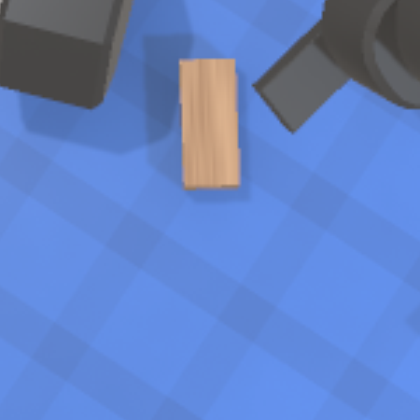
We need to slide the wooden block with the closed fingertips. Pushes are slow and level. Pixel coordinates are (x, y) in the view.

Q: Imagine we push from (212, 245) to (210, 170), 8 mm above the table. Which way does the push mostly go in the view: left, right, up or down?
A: up

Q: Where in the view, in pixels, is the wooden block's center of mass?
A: (209, 124)

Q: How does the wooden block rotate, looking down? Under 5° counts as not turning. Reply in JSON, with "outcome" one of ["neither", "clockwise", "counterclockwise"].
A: {"outcome": "neither"}
